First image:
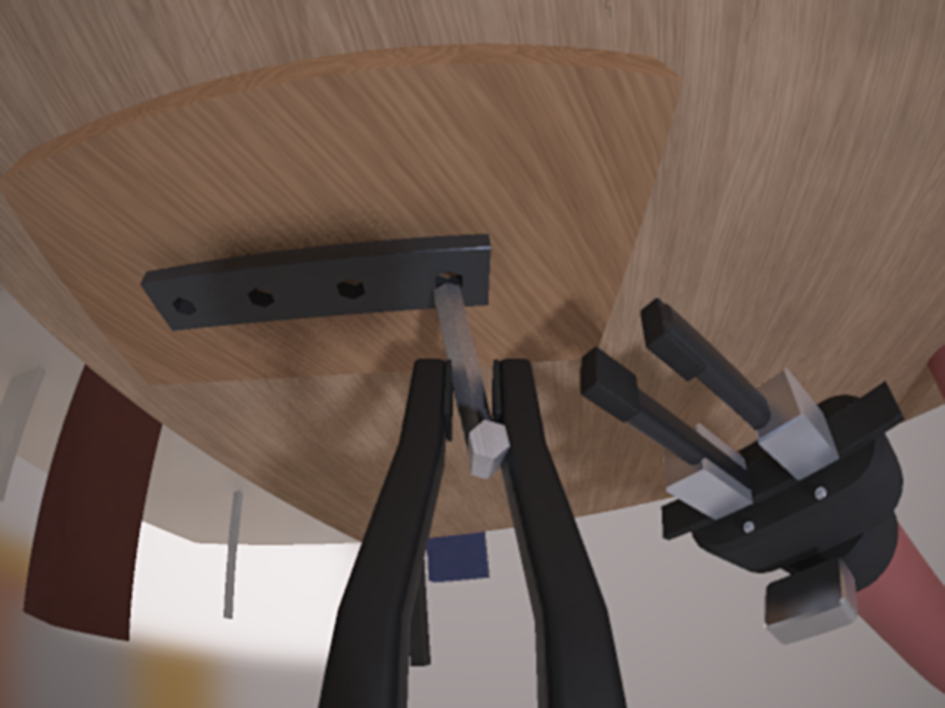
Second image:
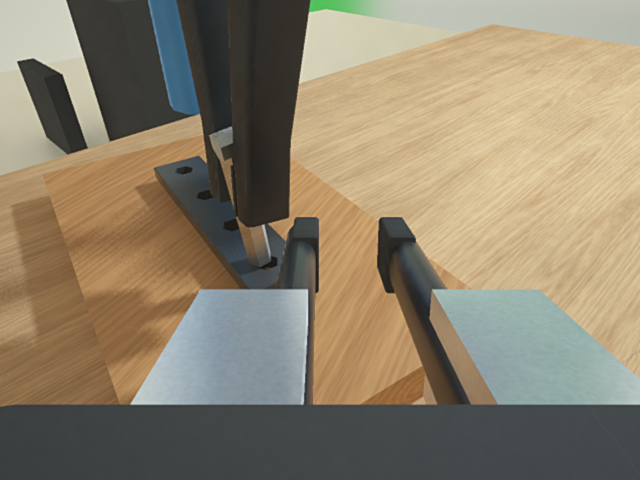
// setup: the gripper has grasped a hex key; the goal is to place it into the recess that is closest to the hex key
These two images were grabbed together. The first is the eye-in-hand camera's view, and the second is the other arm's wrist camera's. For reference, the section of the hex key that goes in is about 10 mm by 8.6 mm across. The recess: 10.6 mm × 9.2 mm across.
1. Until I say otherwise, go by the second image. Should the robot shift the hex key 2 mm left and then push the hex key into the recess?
No. That move goes the wrong way. Tilt the hex key's tail end 4.9° right and 10.4° away from the camera, pivoting on its tip. Move the hex key 2 mm right. Then slide it straight in.
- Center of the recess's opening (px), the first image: (449,282)
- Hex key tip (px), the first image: (446,290)
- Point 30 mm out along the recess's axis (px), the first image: (454,355)
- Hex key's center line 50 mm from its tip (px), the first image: (478,432)
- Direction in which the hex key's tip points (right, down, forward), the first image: [-0.21, -0.87, 0.44]
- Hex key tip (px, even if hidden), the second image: (260,258)
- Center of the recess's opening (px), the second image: (266,262)
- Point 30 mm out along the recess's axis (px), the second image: (259,200)
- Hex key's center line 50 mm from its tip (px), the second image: (235,162)
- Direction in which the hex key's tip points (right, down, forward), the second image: [0.07, 0.68, 0.73]
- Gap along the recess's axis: 2 mm
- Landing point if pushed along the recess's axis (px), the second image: (260,262)
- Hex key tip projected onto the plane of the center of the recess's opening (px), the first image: (446,286)
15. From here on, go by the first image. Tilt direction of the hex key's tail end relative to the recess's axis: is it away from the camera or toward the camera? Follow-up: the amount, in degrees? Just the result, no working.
Away, 8.8°
